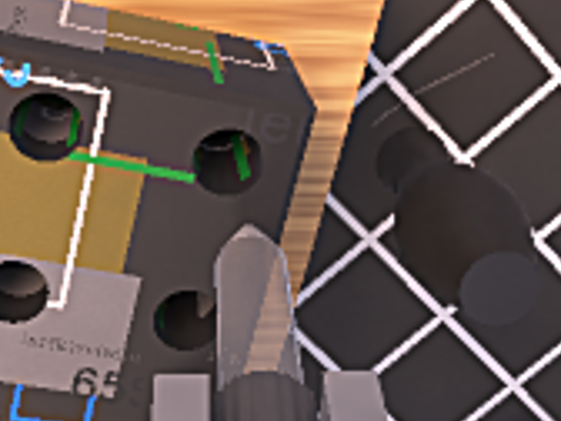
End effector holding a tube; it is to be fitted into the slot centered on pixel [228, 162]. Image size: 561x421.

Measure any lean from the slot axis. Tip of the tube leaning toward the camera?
Yes

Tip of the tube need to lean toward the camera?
No

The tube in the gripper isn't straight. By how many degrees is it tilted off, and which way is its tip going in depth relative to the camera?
5°, tip toward the camera

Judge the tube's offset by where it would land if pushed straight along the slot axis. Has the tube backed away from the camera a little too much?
Yes

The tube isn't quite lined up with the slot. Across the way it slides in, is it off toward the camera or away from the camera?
away

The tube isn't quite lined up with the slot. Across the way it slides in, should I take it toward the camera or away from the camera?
toward

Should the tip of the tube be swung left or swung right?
It should be swung left.

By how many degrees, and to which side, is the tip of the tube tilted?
5° to the right

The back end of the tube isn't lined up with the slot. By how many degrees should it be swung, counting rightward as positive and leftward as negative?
+5°
